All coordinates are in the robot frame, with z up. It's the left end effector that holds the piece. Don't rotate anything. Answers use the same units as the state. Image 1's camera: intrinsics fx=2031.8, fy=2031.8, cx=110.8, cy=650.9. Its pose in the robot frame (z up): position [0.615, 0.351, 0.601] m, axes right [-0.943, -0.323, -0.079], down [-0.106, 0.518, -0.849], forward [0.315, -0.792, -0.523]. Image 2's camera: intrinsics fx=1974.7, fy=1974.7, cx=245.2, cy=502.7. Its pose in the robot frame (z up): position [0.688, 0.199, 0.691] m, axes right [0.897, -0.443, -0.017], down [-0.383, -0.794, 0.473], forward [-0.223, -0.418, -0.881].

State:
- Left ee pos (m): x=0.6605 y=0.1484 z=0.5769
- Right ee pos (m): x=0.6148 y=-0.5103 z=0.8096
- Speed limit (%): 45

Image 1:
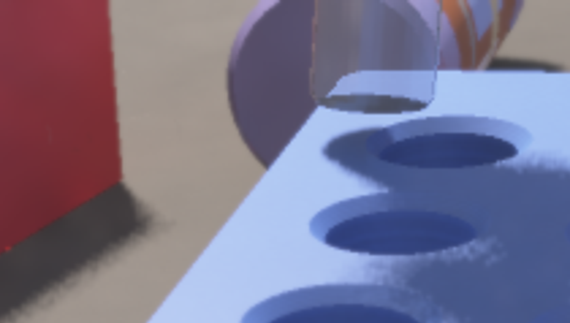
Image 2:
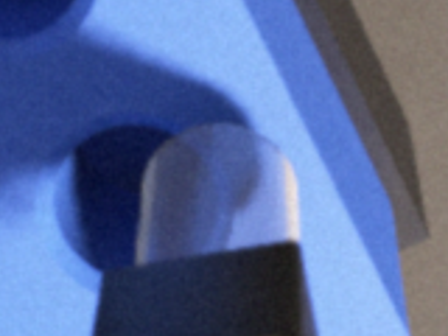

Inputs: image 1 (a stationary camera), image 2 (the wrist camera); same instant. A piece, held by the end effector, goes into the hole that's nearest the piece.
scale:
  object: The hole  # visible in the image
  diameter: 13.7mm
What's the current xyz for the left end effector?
x=0.6605 y=0.1484 z=0.5769
